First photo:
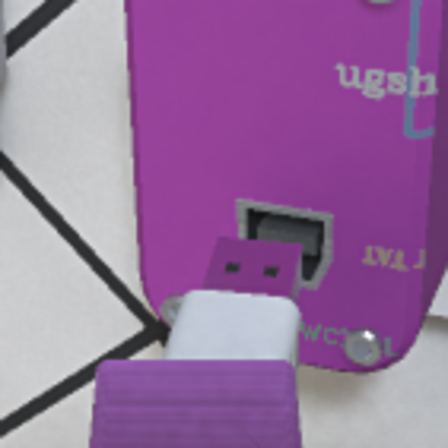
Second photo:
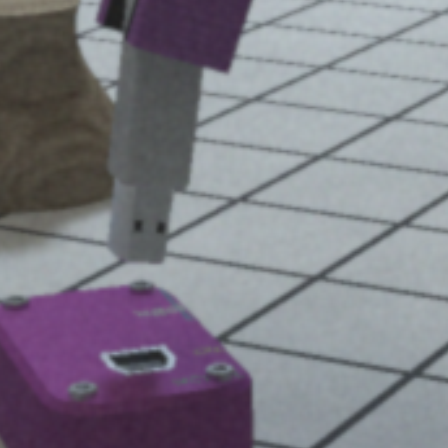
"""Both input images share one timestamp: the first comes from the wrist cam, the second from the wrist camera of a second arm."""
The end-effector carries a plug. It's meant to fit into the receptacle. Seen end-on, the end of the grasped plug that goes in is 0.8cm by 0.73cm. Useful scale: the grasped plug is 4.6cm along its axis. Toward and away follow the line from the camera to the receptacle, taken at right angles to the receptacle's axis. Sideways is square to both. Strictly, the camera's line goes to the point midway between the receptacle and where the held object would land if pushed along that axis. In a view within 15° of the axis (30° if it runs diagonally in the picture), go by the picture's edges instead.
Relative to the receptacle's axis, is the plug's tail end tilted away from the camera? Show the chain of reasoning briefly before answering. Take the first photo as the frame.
Tip at (259, 271)
10 mm back along its center line: (244, 328)
If it were straight, that would be at (225, 329)
The difference has a component of 9.2 px toward the camera
At about 8.48 px/mm, that's 9.2 / 8.48 = 1.1 mm
Its tail end leans asin(1.1 / 10) = 6° that way, so its tip points away from the camera
Answer: No

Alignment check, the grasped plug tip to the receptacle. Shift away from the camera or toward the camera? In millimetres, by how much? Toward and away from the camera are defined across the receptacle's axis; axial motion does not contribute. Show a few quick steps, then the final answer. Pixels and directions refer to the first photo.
The first photo: tip at (259, 271), receptacle at (284, 245)
The second photo: tip at (138, 257), receptacle at (140, 360)
Let g be the gap along the axis, d the offset away from the first photo's camera, and s the offset to the right in the first photo
s ≈ -0.8 mm
In the first photo it looks 3.4 mm out along the axis: 0.59 g + 0.81 d = 3.4
In the second photo it looks 15.8 mm out along the axis: 0.93 g - 0.35 d - 0.06 s = 15.8
Solving: g = 14.5 mm, d = -6.4 mm
Answer: Away, 6.4 mm

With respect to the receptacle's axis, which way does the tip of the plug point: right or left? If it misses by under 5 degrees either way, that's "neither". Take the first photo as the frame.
Left
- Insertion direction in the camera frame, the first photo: [0.32, -0.57, 0.76]
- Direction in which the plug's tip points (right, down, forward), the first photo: [0.15, -0.57, 0.81]
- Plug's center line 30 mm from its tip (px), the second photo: (161, 62)
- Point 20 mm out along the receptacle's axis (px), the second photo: (135, 235)
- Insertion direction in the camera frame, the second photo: [-0.02, 0.92, 0.39]
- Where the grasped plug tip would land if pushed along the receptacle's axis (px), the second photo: (142, 345)
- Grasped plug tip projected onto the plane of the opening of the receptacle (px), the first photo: (304, 198)

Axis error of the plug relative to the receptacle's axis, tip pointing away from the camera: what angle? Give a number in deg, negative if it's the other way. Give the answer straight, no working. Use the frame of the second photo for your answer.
-5

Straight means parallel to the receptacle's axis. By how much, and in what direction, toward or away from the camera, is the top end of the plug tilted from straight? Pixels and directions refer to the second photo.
5° away from the camera
